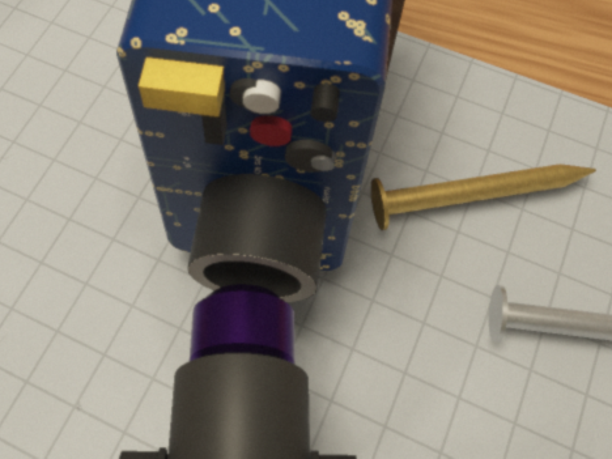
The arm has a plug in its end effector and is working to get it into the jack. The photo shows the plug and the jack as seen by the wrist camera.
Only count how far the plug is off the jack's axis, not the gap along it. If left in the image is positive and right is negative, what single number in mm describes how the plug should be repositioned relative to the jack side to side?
-0.9 mm
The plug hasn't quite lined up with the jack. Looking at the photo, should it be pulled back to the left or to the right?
It should be pulled back to the right.
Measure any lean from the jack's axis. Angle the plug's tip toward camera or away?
toward
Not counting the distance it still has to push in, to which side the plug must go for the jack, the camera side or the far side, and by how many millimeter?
To the far side, 1.4 mm.
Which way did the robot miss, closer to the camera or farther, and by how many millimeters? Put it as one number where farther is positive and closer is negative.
-1.4 mm
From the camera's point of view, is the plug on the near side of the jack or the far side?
The near side.
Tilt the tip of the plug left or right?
Right
